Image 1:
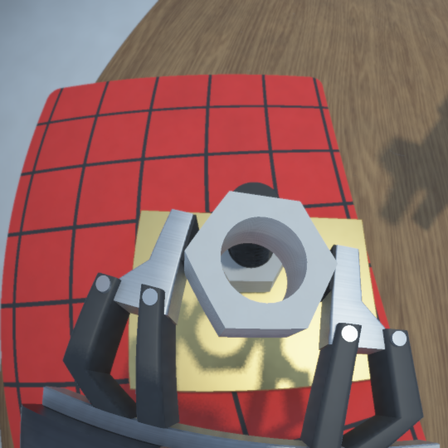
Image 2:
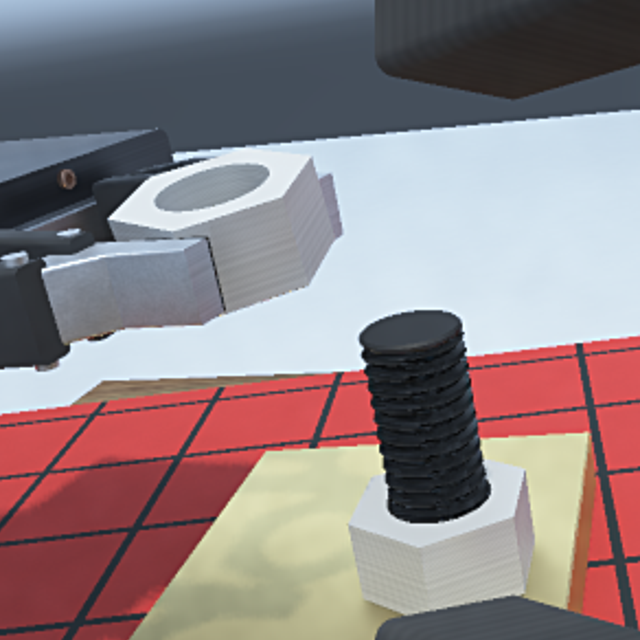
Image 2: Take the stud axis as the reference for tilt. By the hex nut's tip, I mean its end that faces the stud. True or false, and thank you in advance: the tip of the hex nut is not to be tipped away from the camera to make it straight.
True
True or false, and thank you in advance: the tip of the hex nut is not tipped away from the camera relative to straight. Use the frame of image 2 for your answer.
False
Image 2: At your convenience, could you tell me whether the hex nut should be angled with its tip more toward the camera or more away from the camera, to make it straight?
Toward
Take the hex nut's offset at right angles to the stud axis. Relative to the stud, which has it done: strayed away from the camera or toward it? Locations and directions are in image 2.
away
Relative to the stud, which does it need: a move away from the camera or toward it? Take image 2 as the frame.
toward
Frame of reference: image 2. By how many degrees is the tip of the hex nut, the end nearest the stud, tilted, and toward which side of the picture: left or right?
5° to the right
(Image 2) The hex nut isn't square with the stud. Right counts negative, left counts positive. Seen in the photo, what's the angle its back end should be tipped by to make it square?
-5°
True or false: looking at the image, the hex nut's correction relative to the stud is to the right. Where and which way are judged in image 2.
True
